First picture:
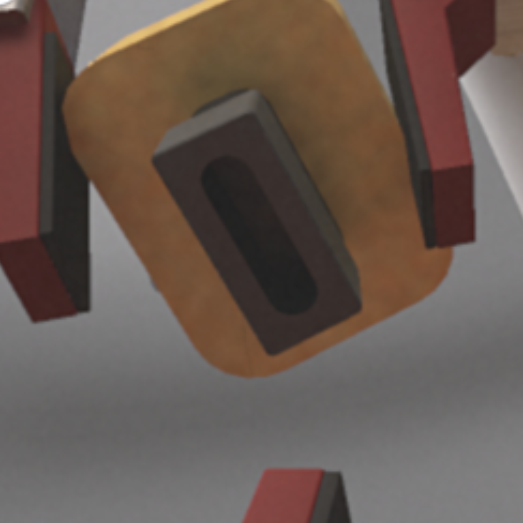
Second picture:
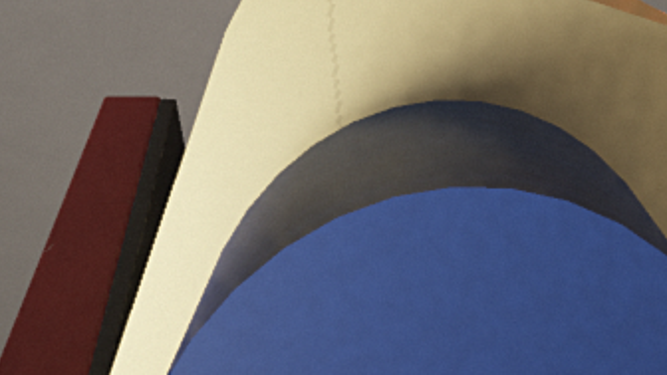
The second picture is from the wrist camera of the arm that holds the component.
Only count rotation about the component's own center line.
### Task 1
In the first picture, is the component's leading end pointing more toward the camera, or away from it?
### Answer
toward
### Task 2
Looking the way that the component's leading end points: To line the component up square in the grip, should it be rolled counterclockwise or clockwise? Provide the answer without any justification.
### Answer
counterclockwise
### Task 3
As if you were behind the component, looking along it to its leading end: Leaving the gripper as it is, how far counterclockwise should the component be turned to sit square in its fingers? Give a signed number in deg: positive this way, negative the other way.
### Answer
18.2
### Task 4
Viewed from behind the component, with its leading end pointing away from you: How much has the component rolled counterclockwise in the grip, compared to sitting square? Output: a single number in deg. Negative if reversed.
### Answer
-18.2
